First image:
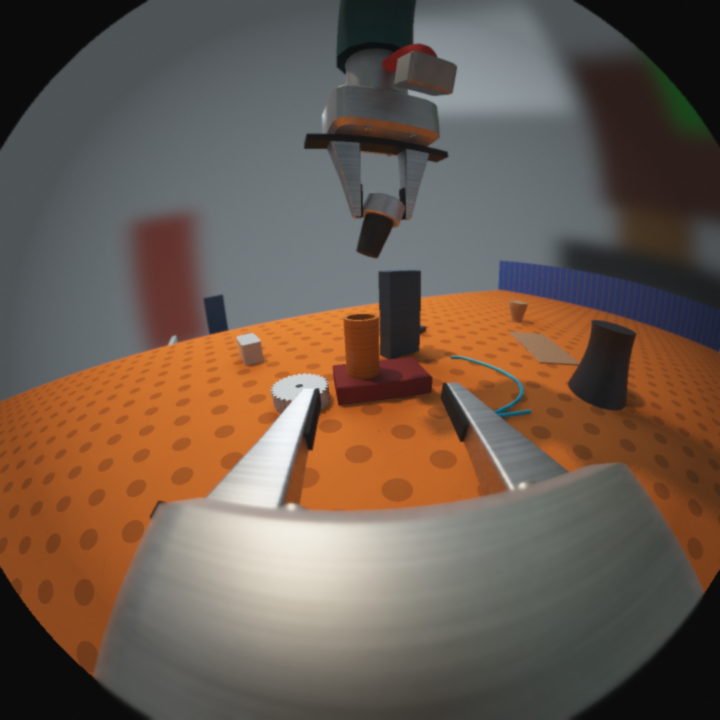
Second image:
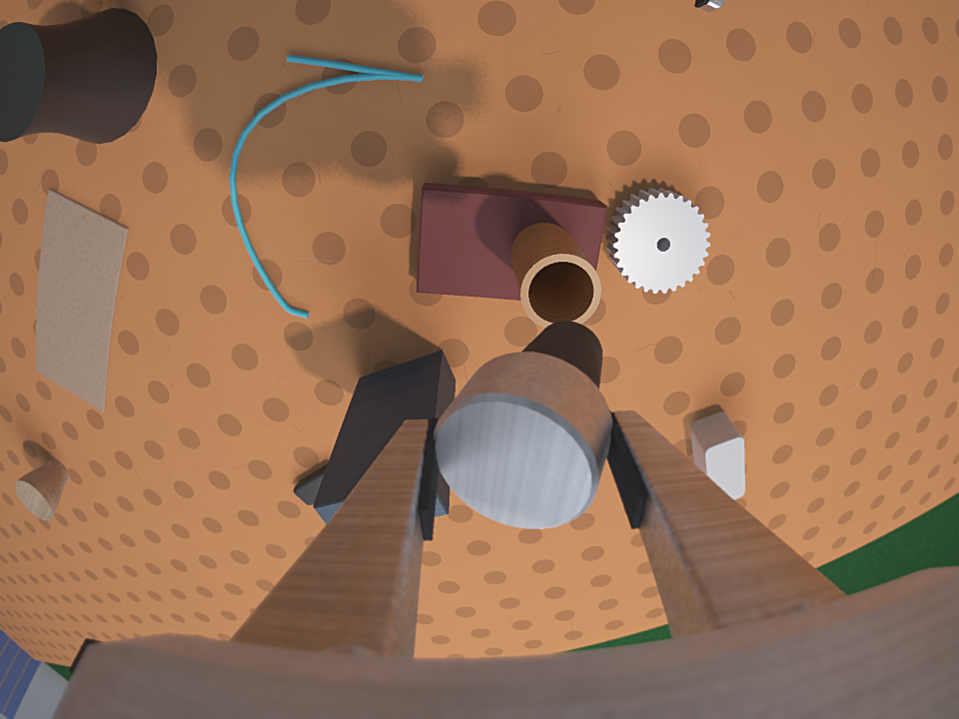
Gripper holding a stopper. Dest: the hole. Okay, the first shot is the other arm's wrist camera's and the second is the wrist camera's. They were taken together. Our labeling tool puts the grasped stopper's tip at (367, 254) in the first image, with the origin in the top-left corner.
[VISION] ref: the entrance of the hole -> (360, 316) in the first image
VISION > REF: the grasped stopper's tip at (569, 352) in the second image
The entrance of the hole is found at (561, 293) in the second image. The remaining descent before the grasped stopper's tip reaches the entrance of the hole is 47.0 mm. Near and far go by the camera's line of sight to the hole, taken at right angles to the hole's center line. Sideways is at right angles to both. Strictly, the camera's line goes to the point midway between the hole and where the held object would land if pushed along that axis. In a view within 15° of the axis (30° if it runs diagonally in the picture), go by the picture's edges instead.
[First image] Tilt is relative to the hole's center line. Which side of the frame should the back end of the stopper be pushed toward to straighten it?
Left
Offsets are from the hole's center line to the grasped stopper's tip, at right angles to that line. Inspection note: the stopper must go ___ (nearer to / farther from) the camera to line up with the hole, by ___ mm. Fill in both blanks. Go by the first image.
Farther from, 0.7 mm
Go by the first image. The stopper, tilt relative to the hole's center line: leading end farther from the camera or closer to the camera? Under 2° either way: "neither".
closer
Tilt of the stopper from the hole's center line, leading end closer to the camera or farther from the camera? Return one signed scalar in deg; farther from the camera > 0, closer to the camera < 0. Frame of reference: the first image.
-8
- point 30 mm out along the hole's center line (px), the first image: (359, 277)
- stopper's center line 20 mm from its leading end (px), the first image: (375, 229)
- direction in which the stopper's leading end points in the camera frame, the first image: [-0.32, 0.92, 0.22]
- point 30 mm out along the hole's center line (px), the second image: (578, 331)
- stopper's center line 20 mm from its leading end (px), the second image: (548, 395)
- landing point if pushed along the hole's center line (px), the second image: (544, 286)
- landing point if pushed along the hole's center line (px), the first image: (369, 316)
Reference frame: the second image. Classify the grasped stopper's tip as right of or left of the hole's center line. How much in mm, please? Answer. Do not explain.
4.3 mm left
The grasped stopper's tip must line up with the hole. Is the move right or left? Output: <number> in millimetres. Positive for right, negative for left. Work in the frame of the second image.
4.3
